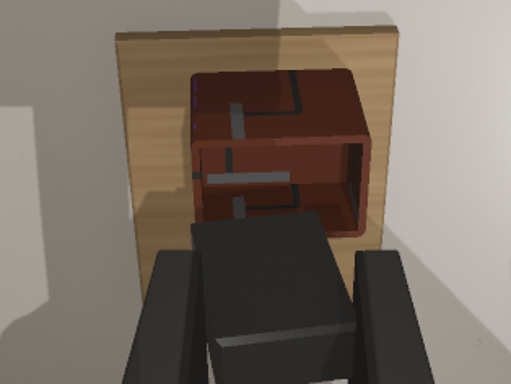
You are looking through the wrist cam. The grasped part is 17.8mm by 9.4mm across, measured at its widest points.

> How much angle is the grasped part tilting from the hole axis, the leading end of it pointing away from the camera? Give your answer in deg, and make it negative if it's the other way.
-1

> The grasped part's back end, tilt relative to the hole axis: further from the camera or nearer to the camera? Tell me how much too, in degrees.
further, 1 degree

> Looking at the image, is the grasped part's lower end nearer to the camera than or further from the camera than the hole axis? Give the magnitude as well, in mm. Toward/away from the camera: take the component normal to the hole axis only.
further, 1.4 mm

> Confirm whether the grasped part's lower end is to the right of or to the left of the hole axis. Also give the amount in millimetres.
left, 4.9 mm

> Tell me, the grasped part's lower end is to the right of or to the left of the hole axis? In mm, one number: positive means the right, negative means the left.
-4.9

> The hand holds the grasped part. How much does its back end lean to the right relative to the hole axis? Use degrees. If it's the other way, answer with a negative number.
7

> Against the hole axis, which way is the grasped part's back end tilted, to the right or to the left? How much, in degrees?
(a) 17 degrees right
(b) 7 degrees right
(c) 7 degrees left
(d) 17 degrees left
b

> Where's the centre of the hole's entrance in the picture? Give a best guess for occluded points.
(281, 191)

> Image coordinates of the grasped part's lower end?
(253, 241)

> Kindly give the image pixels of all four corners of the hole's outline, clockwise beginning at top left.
(199, 148), (363, 142), (357, 230), (204, 236)

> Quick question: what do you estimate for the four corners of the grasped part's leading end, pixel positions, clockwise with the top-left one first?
(195, 224), (309, 212), (308, 257), (198, 269)

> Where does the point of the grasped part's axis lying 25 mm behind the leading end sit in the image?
(286, 356)

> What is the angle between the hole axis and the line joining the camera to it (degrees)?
32 degrees

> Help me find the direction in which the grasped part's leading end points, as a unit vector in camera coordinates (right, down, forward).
[-0.18, -0.64, 0.75]

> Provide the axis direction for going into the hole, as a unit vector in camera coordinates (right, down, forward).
[-0.07, -0.64, 0.77]

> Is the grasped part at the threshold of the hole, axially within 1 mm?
no

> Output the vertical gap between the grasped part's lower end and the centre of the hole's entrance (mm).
10.2 mm

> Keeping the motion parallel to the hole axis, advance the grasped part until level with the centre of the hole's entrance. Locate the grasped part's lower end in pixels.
(249, 202)
